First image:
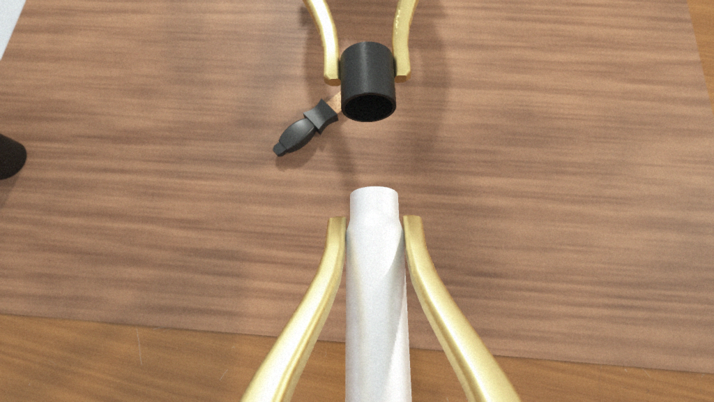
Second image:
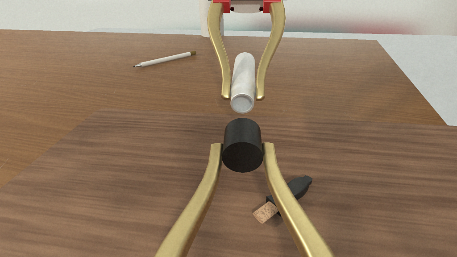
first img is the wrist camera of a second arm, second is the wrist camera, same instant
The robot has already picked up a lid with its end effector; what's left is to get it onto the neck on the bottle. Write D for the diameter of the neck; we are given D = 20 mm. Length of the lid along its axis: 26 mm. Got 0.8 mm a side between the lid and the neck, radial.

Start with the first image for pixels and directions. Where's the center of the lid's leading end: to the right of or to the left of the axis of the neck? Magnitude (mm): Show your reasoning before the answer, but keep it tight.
Leading end at (368, 108), neck at (373, 194)
Gap along the axis ≈ 40.7 mm
Pushed straight on, it lands at (370, 193)
Its miss has a component of 3.5 px to the left
Scale that way ≈ 2.41 px/mm
Offset = 3.5 / 2.41 = 1.5 mm
Answer: Left, 1.5 mm
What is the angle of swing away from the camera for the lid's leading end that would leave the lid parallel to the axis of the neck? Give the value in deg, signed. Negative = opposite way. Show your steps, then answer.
Leading end at (368, 108)
20 mm back along its center line: (366, 70)
If it were straight, that would be at (368, 71)
The difference has a component of 1.1 px nearer to the camera
At about 1.43 px/mm, that's 1.1 / 1.43 = 0.8 mm
Its rear end leans asin(0.8 / 20) = 2° that way, so its leading end points further from the camera
Answer: -2
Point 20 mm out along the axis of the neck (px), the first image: (372, 151)
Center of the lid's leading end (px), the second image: (242, 132)
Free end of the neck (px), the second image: (242, 104)
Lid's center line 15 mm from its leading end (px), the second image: (242, 146)
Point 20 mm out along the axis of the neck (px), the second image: (241, 117)
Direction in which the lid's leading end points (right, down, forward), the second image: [0.05, -0.58, 0.81]
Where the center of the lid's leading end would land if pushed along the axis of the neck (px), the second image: (244, 102)
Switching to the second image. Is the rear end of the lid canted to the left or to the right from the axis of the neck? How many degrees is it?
Right, 1°
